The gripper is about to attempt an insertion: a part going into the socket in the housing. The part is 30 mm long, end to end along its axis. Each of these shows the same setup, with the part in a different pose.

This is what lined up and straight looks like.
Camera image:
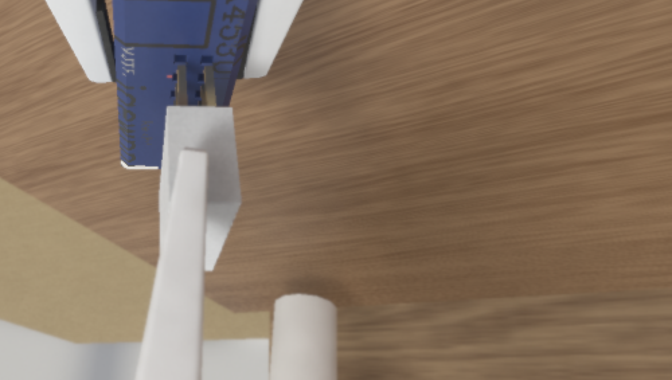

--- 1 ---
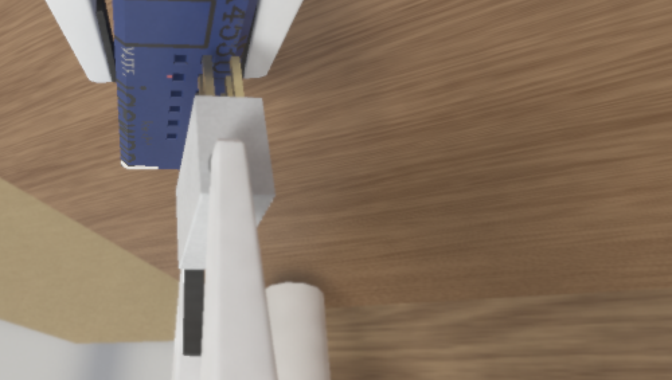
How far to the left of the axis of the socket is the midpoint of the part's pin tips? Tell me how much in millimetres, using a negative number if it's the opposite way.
-4.4

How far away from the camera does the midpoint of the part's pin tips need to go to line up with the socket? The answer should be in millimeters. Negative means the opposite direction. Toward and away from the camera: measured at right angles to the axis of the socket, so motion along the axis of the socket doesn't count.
2.7

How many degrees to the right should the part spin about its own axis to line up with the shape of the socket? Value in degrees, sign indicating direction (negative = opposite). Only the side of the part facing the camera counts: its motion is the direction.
-1

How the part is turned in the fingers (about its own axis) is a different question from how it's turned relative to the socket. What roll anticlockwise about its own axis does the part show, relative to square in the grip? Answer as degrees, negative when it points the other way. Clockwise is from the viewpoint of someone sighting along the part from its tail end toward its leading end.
0
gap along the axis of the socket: 2.8 mm

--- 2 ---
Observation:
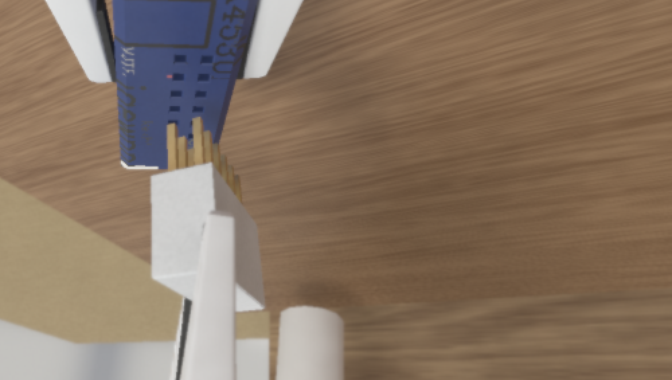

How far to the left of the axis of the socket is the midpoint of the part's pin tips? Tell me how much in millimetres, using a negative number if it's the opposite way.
-3.4

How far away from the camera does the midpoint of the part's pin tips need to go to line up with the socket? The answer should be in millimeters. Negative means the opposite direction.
-3.9

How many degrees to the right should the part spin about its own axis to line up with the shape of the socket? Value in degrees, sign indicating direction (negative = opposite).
26

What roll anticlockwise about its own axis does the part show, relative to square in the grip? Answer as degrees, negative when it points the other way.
26
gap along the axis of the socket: 10.5 mm

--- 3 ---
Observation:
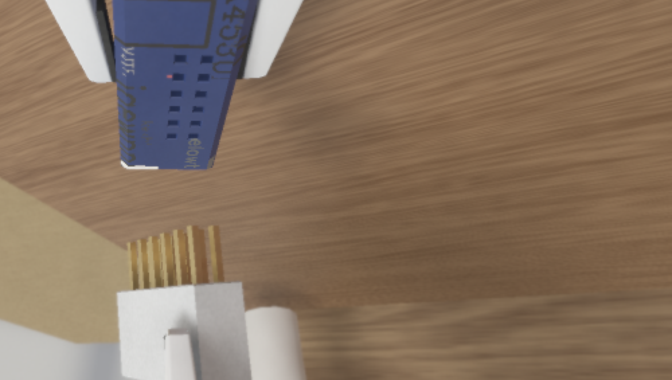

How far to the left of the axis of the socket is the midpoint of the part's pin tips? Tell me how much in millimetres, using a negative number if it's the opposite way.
5.1

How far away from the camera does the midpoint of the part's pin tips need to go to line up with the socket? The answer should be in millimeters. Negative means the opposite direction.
-14.9

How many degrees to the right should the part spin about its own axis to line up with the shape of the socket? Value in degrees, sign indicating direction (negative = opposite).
-28
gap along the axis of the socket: 23.9 mm

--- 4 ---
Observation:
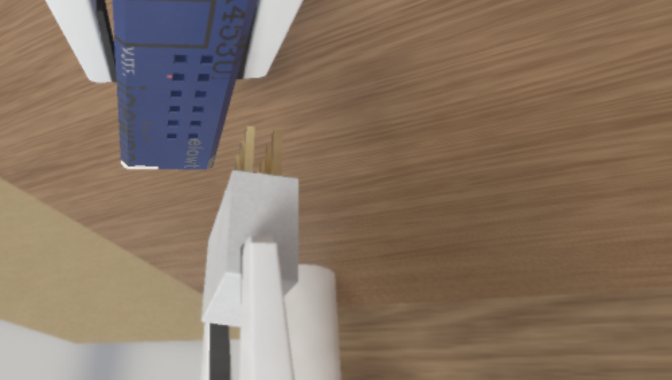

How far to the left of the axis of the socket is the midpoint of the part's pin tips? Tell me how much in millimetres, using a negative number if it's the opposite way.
-11.7

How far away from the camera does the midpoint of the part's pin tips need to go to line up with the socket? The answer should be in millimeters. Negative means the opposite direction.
-6.7

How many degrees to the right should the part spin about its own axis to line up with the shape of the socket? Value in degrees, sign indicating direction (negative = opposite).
0

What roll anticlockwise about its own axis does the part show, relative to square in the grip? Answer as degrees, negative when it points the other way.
1
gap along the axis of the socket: 12.8 mm
